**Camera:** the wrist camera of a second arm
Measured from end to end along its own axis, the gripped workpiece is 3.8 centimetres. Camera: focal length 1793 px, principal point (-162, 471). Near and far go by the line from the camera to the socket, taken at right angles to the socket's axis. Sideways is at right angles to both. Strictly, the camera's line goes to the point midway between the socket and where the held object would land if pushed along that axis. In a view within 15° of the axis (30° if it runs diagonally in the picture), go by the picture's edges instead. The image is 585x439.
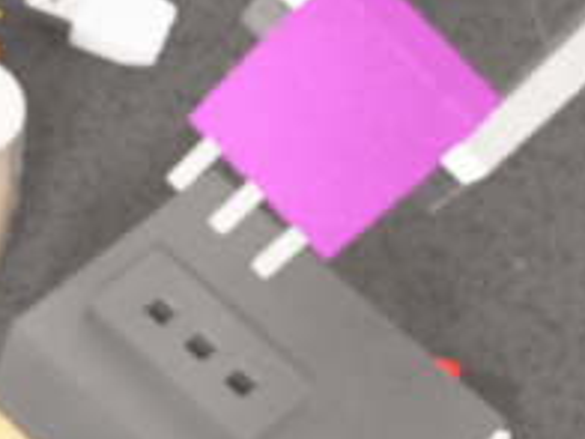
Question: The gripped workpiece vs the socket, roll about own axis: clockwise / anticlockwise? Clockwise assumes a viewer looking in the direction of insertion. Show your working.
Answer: Across its leading end, its midline runs from (172, 173) to (268, 273)
Matched to the socket, that would run from (175, 171) to (265, 276)
So it's rolled about 6° anticlockwise
Answer: anticlockwise
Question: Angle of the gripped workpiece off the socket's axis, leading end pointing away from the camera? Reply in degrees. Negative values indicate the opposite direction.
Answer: -13
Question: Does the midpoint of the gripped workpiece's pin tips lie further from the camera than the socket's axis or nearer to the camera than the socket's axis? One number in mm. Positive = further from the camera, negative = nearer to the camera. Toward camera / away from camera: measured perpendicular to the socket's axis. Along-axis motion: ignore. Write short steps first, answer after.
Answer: Leading end at (220, 223), socket at (200, 344)
Gap along the axis ≈ 29.5 mm
Pushed straight in, it lands at (159, 341)
Its miss has a component of 16.4 px nearer to the camera
Scale that way ≈ 5.52 px/mm
Offset = 16.4 / 5.52 = 3.0 mm
Answer: -3.0
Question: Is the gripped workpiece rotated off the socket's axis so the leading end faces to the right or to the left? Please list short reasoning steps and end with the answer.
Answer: Leading end at (220, 223)
30 mm back along its center line: (373, 79)
If it were straight, that would be at (297, 73)
The difference has a component of 70.2 px to the right
At about 8.5 px/mm, that's 70.2 / 8.5 = 8.3 mm
Its back end leans asin(8.3 / 30) = 16° that way, so its leading end points to the left
Answer: left
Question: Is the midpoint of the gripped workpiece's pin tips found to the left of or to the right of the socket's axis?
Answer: left
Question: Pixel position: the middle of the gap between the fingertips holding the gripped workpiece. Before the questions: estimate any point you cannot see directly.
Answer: (351, 100)
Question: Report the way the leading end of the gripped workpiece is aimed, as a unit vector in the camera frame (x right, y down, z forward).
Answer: [-0.45, 0.47, 0.76]
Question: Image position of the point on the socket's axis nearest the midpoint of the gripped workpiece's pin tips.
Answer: (266, 226)
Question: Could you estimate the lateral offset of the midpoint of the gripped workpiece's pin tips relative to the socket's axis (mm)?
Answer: 6.3
